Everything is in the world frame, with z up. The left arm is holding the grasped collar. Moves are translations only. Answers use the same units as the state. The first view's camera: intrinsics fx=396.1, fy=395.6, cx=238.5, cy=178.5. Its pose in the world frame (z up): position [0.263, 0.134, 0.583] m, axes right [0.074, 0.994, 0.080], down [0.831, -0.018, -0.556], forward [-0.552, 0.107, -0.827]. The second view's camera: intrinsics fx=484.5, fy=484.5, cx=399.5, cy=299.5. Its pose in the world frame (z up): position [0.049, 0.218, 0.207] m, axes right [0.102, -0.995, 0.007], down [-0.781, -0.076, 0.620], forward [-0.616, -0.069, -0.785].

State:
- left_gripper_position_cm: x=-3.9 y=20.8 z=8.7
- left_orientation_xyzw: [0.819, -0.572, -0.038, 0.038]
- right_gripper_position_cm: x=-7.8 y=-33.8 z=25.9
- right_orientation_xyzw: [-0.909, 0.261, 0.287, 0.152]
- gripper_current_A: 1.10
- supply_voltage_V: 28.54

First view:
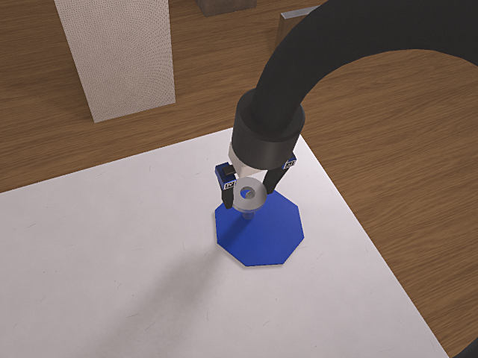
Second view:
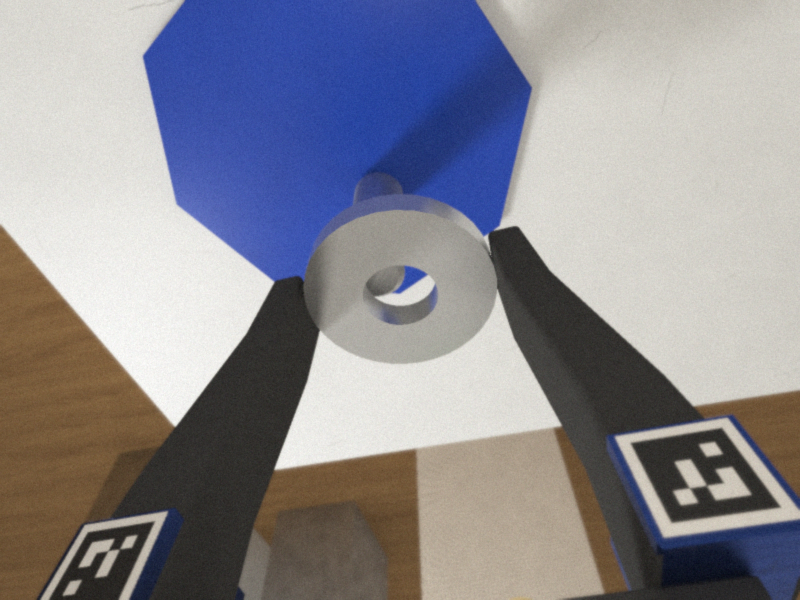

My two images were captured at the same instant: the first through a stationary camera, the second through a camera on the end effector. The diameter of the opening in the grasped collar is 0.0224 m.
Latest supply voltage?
28.54 V
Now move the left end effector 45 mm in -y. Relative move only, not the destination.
x=0.0 y=-4.5 z=0.0
